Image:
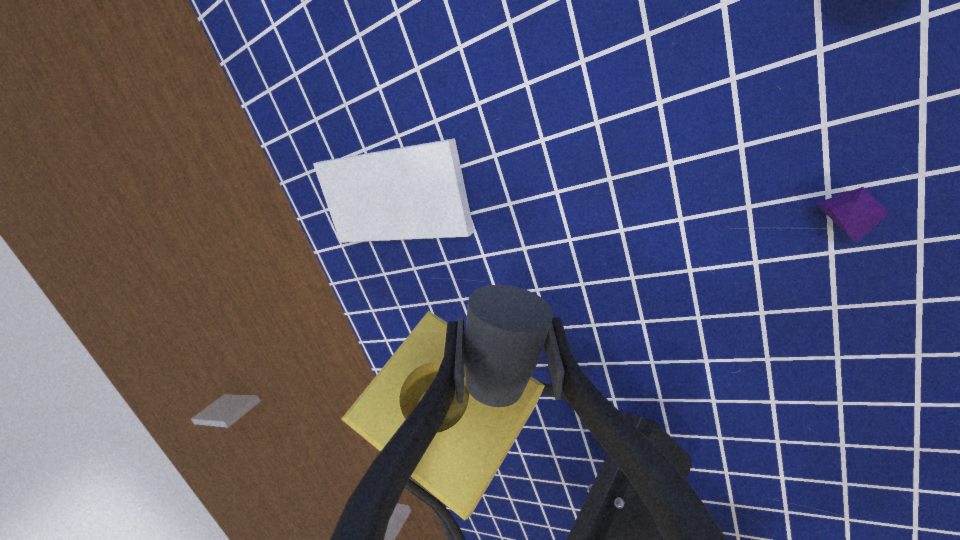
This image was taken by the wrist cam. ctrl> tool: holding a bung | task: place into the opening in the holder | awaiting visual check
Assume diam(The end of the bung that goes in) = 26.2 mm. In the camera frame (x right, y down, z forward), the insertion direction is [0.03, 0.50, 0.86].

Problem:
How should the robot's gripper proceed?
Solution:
Tilt the bung's tail end 10° left and 32° down in the image, pivoting on its leading end. Shift the bung 23.1 mm left and 1.4 mm down in the image. Then slide it straight in.
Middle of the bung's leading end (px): (494, 385)
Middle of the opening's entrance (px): (434, 395)
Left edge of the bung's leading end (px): (465, 381)
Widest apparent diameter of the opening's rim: 73 px
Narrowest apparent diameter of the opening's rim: 68 px
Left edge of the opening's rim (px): (399, 396)
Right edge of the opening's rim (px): (468, 395)
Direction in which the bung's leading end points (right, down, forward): [-0.14, 0.88, 0.45]
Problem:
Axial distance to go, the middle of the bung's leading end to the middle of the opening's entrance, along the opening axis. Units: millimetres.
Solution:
Hard to tell when looking along the axis: roughly 0 to 17 mm. A side view would help.
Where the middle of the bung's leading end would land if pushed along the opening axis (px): (494, 391)
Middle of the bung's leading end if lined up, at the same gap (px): (430, 389)
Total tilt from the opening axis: 34°
